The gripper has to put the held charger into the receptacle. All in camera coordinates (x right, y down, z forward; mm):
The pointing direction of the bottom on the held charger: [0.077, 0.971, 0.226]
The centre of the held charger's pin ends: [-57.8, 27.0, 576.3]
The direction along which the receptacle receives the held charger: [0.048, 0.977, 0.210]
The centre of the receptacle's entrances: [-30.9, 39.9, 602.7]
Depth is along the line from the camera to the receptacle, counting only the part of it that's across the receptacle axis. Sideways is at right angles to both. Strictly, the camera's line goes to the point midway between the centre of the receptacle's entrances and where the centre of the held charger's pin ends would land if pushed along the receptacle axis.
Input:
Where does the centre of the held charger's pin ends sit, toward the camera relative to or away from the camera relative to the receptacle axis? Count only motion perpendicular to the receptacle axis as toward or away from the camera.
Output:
Toward
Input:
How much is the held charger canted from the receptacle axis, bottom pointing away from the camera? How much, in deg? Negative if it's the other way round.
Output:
+0.8
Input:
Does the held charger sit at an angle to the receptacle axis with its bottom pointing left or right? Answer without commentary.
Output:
Right
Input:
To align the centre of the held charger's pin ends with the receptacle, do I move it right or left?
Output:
Right
